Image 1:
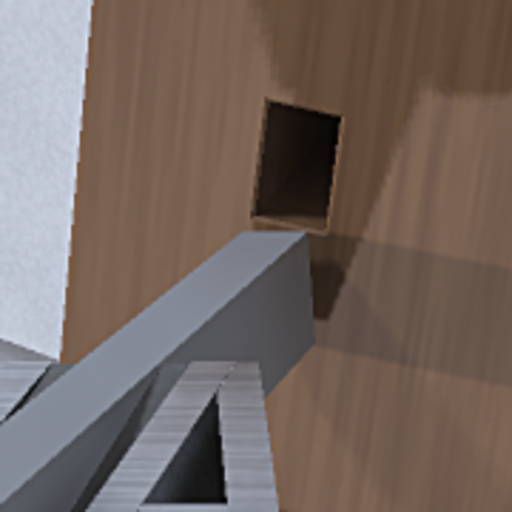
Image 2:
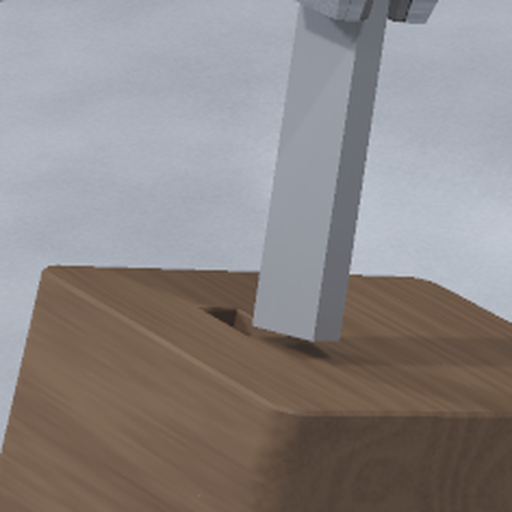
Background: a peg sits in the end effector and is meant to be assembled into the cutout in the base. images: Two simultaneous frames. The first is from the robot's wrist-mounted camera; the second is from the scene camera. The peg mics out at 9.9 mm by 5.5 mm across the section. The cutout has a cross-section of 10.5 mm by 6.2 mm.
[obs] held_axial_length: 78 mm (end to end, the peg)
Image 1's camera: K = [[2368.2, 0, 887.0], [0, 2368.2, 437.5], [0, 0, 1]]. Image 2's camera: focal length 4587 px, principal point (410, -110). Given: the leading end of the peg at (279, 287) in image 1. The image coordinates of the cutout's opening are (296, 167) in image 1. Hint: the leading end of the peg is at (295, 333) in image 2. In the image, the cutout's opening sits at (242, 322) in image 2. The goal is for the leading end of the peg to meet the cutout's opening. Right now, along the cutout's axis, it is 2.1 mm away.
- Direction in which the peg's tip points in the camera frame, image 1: [0.00, -0.29, 0.96]
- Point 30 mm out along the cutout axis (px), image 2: (295, 96)
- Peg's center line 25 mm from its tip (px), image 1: (199, 363)
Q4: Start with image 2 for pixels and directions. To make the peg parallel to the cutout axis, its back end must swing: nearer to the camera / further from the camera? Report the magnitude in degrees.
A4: 6 degrees nearer
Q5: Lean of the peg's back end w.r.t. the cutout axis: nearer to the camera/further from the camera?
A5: Further
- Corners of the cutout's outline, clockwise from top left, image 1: (268, 101), (340, 118), (324, 233), (253, 216)
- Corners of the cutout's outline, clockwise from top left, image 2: (199, 307), (237, 308), (285, 336), (247, 335)
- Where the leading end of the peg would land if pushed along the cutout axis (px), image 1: (286, 278)
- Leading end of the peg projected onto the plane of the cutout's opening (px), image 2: (292, 349)
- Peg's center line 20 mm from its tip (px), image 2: (318, 176)
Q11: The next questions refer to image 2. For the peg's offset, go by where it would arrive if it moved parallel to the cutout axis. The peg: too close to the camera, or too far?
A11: Too close
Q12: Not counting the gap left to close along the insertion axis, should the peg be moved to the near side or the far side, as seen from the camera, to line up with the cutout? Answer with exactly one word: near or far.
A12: far
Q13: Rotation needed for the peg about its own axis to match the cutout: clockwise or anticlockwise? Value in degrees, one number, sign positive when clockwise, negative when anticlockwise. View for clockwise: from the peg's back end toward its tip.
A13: 13
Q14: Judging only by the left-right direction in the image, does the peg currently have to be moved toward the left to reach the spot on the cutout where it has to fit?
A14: Yes
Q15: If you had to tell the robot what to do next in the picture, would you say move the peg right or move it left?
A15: I'd say move it left.
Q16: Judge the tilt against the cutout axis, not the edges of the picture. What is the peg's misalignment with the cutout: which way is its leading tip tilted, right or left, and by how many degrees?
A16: Right, 5 degrees
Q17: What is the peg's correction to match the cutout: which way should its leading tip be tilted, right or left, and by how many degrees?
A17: Left, 5 degrees
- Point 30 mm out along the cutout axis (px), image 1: (190, 294)
